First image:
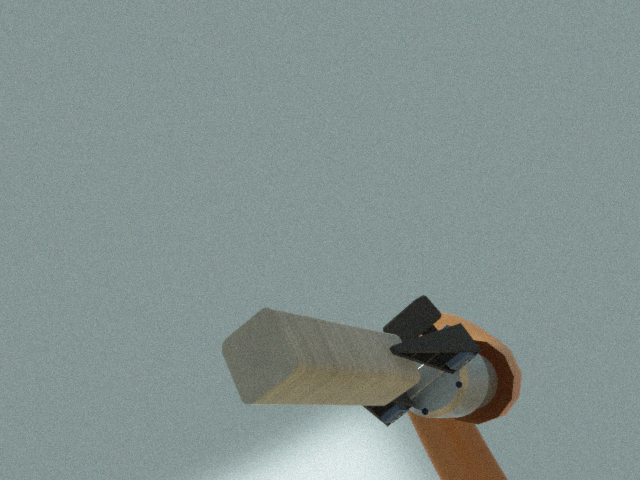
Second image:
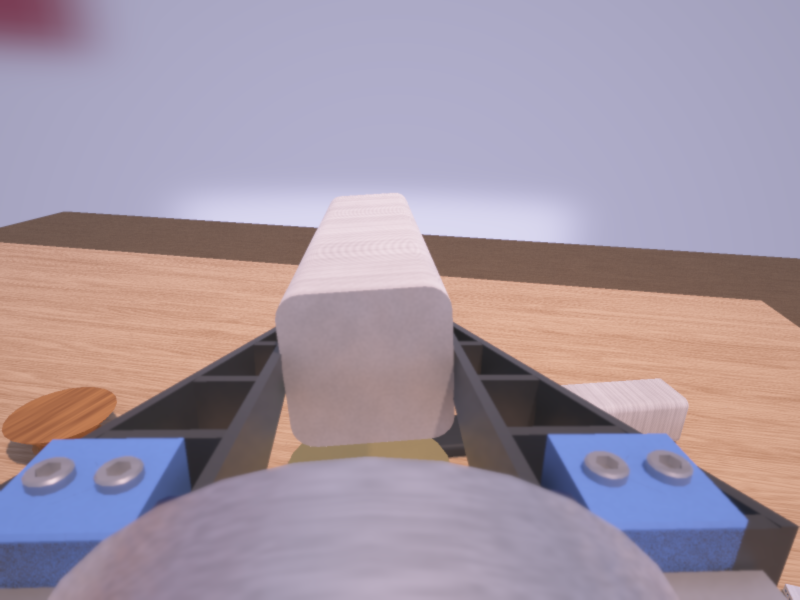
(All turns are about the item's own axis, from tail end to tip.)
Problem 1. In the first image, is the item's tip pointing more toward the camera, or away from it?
toward
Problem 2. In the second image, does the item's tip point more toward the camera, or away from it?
away
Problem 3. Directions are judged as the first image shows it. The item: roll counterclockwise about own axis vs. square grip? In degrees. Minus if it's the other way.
-4
